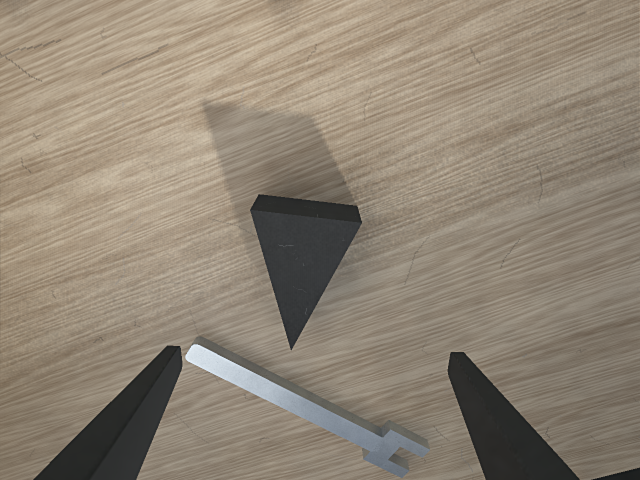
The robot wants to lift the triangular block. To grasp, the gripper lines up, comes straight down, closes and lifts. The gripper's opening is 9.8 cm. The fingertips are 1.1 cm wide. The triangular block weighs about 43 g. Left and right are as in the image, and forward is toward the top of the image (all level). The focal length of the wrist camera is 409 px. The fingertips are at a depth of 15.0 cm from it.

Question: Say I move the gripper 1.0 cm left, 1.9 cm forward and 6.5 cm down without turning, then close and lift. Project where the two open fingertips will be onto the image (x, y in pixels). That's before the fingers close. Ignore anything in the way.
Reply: (199, 242) and (396, 246)

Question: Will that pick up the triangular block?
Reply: Yes.

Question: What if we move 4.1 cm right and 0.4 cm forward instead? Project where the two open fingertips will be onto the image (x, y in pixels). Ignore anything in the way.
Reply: (293, 347) and (563, 353)

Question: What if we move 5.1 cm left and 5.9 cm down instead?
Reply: (117, 282) and (313, 286)

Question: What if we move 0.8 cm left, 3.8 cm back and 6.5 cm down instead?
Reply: (212, 340) and (391, 344)

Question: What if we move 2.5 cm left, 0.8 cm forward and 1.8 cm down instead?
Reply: (130, 311) and (375, 316)
